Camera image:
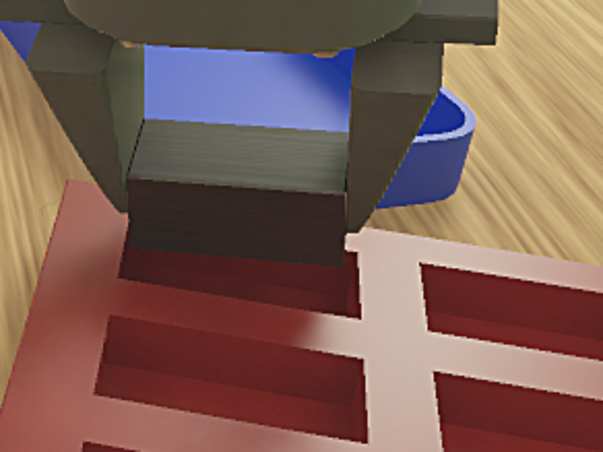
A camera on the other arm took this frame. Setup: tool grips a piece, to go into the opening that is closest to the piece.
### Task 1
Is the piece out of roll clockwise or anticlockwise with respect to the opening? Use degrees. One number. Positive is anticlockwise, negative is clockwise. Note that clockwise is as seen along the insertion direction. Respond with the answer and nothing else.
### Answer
-4
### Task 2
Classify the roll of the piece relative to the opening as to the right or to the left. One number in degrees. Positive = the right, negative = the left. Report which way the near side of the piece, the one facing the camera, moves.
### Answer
-4
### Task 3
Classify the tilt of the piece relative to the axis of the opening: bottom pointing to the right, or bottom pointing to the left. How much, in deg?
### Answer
right, 8°
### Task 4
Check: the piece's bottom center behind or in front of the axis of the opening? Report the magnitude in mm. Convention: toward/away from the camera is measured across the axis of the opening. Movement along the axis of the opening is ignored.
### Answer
behind, 6.2 mm
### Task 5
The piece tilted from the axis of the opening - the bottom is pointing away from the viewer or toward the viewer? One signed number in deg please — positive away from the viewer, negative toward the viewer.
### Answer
12
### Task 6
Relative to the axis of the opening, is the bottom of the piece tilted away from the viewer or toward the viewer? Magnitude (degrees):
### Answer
away, 12°
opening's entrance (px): [240, 264]
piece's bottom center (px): [240, 228]
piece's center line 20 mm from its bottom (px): [240, 154]
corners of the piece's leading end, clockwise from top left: [149, 191], [346, 207], [339, 267], [134, 248]
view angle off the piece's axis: 48°
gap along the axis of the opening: 5.1 mm
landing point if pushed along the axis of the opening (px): [236, 248]
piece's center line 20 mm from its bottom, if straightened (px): [257, 145]
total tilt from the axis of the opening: 14°
